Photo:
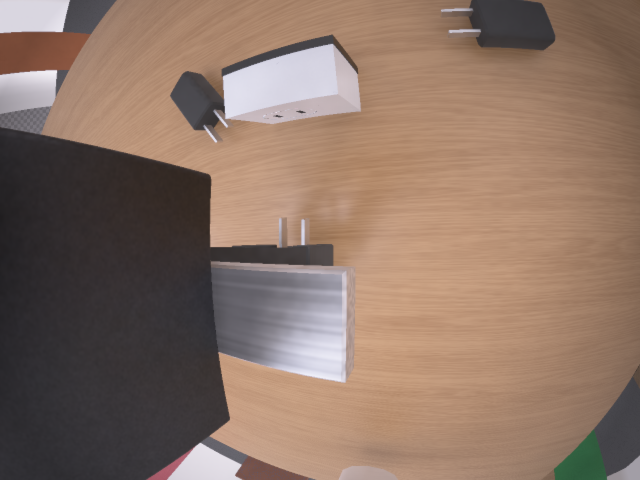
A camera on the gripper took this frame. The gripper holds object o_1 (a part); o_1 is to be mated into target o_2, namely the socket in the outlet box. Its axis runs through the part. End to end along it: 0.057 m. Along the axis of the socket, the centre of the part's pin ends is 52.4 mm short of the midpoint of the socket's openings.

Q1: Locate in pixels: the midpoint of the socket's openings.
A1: (289, 114)

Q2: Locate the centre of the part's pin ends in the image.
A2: (294, 217)

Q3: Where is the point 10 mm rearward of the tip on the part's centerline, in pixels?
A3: (294, 237)

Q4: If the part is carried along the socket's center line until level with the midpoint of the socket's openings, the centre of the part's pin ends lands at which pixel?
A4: (283, 113)

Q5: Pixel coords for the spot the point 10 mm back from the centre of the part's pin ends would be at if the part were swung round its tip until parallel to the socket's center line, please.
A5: (296, 236)

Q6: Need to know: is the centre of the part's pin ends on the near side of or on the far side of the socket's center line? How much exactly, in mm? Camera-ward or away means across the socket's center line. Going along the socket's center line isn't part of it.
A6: Hard to tell from this view: somewhere between 10.0 mm to the near side and 2.0 mm to the far side. I'd look again from closer, or from another side.

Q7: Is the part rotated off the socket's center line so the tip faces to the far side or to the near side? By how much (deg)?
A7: 6.6° to the far side

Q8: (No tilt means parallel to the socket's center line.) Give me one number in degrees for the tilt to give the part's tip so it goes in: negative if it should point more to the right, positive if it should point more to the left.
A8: +6.1°

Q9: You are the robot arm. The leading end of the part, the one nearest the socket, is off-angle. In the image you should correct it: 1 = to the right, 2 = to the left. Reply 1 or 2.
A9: 2

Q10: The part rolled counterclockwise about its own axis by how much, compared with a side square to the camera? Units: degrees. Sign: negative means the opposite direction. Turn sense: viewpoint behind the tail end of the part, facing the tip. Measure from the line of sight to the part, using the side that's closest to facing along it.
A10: +26.2
